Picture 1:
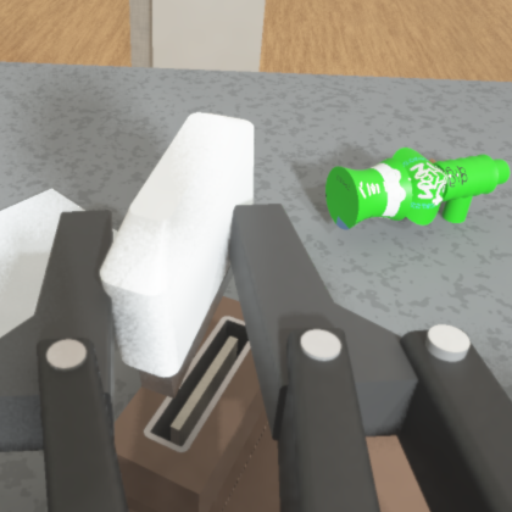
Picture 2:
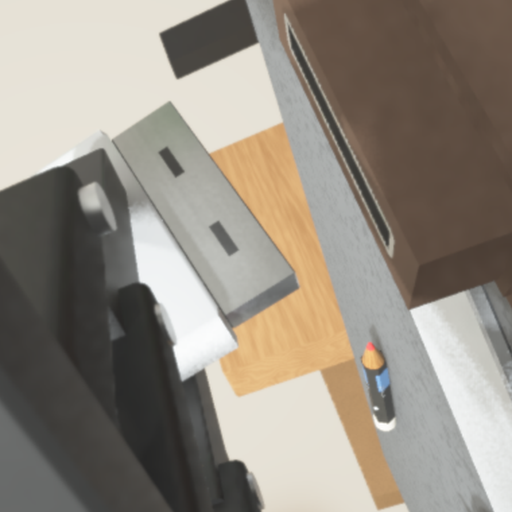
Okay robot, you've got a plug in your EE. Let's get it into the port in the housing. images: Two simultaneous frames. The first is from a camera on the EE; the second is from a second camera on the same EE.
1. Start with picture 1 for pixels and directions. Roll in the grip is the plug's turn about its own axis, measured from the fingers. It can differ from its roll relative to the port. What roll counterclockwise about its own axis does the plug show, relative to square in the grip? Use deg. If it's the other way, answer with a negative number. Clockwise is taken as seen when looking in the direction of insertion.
-27.6

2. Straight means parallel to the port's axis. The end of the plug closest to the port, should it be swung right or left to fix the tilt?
It should be swung left.

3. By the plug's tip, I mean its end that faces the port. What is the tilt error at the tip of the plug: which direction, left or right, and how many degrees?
Right, 4.3°

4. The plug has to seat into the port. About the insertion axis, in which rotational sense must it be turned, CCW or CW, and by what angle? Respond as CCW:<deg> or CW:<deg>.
CW:4.1

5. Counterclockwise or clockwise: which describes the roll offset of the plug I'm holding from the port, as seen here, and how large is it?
Counterclockwise, 4.1°.

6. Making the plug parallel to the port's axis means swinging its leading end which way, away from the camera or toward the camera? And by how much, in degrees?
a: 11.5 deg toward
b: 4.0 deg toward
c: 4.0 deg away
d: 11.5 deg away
a
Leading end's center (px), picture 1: x=195, y=317
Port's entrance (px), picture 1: x=206, y=376
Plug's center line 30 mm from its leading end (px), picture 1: x=184, y=200
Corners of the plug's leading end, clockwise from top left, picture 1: x=212, y=249, x=241, y=257, x=174, y=399, x=141, y=387
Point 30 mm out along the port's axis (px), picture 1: x=213, y=256
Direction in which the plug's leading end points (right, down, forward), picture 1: [0.12, 0.67, 0.73]
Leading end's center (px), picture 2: x=231, y=188
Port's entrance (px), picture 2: x=335, y=131
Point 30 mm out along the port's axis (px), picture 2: x=130, y=215
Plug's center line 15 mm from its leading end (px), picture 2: x=142, y=245
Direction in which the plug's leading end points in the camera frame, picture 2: [0.83, -0.54, -0.13]
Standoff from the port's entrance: 15.4 mm
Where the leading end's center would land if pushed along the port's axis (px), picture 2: x=339, y=144
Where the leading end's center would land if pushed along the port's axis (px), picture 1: x=193, y=375
